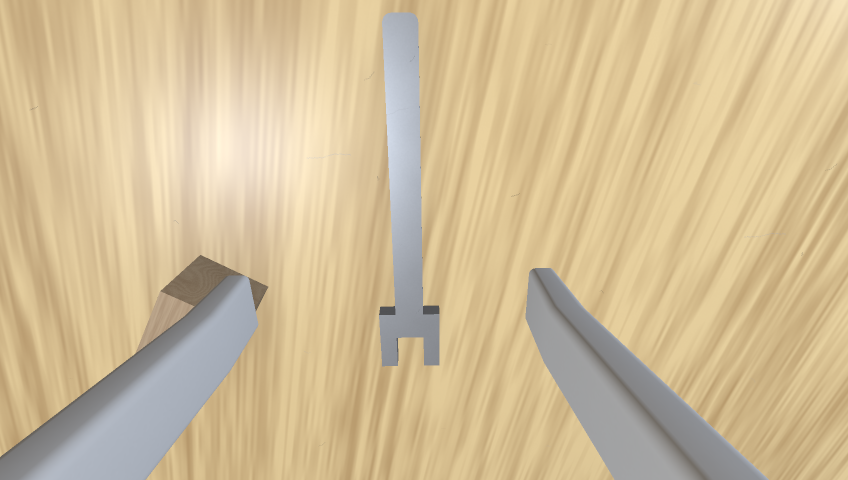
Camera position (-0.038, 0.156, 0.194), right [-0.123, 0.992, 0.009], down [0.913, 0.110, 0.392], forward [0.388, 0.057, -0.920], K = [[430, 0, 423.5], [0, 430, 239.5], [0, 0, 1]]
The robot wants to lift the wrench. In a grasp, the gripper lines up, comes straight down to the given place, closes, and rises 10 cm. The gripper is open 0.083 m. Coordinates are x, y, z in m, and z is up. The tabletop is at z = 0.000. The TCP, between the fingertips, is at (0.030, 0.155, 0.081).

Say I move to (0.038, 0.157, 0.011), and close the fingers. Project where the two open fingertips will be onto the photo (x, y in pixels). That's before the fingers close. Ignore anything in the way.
(312, 239) and (493, 234)

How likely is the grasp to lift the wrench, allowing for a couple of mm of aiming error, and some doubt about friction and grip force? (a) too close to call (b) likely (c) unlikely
c

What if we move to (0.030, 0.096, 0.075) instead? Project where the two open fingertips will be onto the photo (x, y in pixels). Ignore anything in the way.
(63, 273) and (333, 267)
